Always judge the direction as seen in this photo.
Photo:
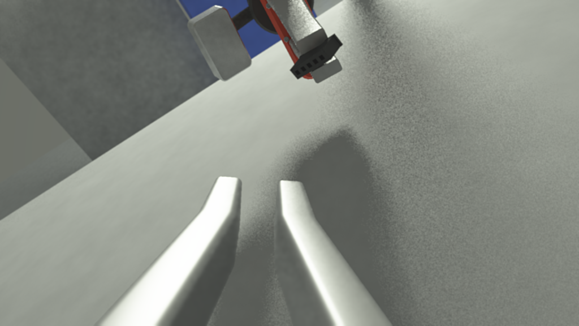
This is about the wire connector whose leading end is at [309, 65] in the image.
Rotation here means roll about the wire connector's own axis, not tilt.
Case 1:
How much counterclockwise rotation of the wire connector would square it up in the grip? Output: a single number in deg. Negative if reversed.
-16
